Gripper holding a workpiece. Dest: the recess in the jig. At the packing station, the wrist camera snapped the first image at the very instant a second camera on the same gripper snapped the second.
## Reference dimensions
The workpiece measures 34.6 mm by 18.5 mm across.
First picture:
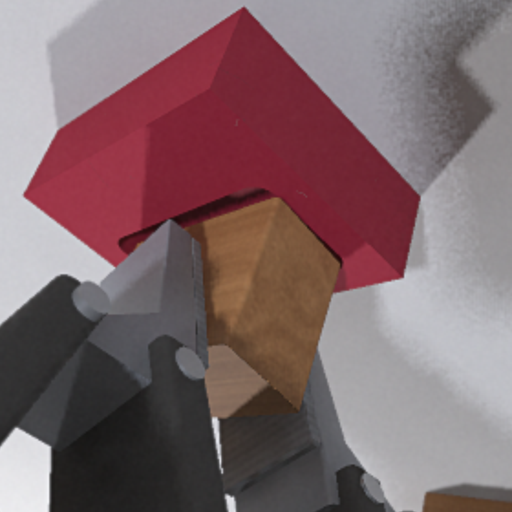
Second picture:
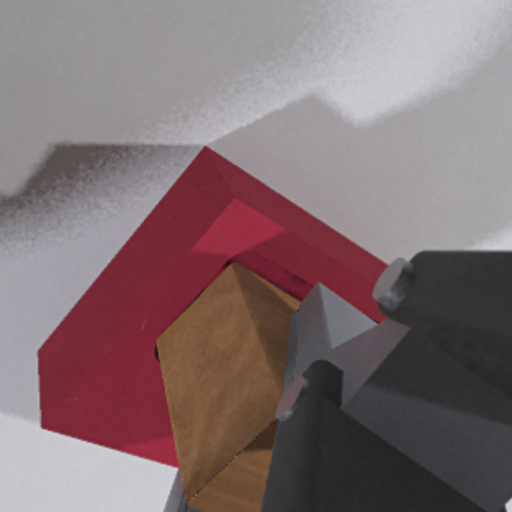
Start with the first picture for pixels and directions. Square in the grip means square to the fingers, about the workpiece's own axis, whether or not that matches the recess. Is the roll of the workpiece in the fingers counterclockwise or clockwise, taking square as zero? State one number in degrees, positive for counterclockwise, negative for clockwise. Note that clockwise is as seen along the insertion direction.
-6
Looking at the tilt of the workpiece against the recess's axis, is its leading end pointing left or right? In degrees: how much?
right, 1°
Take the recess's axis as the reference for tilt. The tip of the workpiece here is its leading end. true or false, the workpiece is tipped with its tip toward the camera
false
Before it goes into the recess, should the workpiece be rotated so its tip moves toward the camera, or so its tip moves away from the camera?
It should be rotated so its tip moves toward the camera.
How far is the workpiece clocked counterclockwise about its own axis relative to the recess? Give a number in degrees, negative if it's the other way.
-3
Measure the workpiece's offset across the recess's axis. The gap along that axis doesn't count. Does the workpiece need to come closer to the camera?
No.
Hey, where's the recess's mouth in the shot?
(221, 253)
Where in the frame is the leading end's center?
(231, 254)
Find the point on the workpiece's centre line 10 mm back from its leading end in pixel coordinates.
(215, 298)
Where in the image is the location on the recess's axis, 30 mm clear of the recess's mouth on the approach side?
(170, 395)
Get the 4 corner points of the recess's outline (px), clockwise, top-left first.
(110, 241), (261, 181), (352, 267), (192, 306)
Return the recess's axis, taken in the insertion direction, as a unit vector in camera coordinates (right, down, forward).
[0.36, -0.82, 0.45]
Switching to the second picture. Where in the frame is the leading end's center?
(270, 344)
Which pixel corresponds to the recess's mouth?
(282, 344)
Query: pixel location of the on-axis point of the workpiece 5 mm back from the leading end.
(278, 366)
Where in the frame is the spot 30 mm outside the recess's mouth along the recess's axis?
(356, 493)
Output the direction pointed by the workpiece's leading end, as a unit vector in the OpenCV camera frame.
[-0.29, -0.49, 0.82]
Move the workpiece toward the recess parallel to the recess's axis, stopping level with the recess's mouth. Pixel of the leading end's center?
(267, 339)
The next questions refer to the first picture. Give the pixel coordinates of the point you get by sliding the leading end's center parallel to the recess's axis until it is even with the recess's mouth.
(234, 248)
